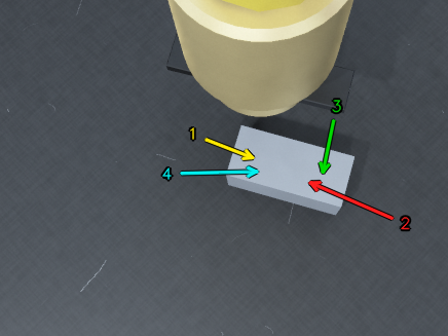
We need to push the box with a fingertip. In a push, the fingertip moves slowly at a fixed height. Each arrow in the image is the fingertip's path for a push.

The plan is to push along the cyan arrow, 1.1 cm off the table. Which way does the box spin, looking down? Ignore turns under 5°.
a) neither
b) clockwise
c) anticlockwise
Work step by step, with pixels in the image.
The push goes from (181, 173) to (256, 171).
In the image, it goes mostly right.
The center of mass is at (289, 171).
The push's line passes through the center of mass.
Pushing right, through the center of mass, slides it with almost no turn.
Answer: a
